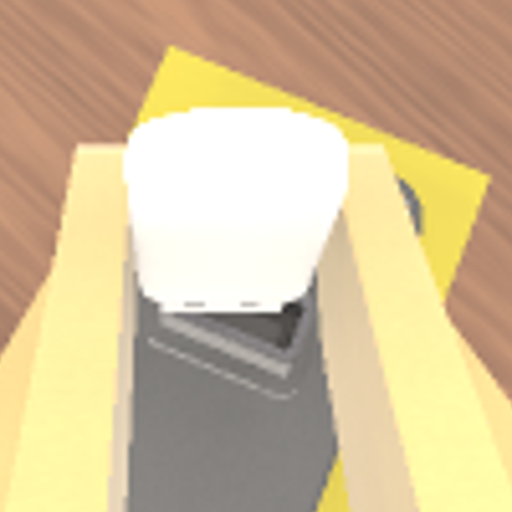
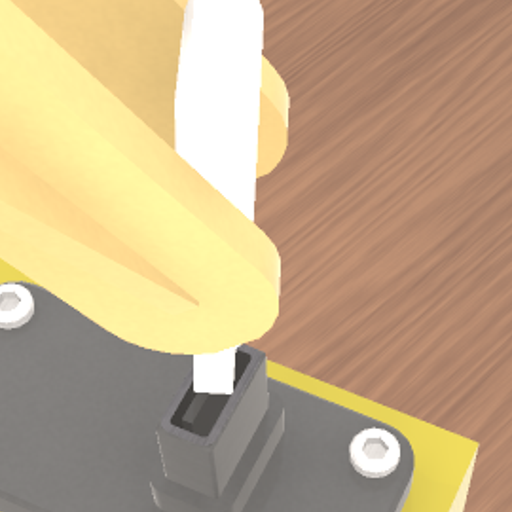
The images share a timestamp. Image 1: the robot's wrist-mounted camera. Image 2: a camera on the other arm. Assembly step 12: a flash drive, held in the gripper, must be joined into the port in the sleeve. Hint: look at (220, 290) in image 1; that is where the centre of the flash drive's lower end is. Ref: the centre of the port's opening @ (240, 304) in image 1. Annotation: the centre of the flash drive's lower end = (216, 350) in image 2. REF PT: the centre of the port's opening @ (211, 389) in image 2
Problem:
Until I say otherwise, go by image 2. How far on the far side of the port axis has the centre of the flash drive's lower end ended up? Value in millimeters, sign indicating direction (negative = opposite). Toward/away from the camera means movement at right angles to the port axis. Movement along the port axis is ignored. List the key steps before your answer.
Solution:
Lower end at (216, 350), port at (211, 389)
Gap along the axis ≈ 5.3 mm
Pushed straight in, it lands at (219, 373)
Its miss has a component of 14.8 px away from the camera
Scale that way ≈ 7.16 px/mm
Offset = 14.8 / 7.16 = 2.1 mm
=> 2.1
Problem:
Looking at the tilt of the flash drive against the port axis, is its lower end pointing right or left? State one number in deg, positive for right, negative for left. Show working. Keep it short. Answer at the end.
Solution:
Lower end at (216, 350)
50 mm back along its center line: (220, 37)
If it were straight, that would be at (181, 38)
The difference has a component of 39.0 px right
At about 11.8 px/mm, that's 39.0 / 11.8 = 3.3 mm
Its top leans asin(3.3 / 50) = 4° that way, so its lower end points left
=> -4
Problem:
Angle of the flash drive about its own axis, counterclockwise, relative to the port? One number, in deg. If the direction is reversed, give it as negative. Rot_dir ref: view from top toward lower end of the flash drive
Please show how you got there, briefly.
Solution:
Across its lower end, its midline runs from (197, 348) to (235, 351)
Matched to the port, that would run from (199, 342) to (233, 357)
So it's rolled about 23° counterclockwise
=> 23
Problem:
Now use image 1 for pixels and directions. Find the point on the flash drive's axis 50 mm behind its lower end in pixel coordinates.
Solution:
(238, 155)
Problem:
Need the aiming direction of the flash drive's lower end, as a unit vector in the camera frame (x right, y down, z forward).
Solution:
[0.00, 0.34, 0.94]
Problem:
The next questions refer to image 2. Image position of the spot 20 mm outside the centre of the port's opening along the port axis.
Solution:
(199, 294)
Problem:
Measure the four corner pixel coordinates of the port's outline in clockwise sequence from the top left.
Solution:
(216, 341), (253, 355), (206, 439), (168, 423)
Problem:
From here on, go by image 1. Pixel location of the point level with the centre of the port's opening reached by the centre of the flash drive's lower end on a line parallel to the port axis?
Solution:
(218, 297)
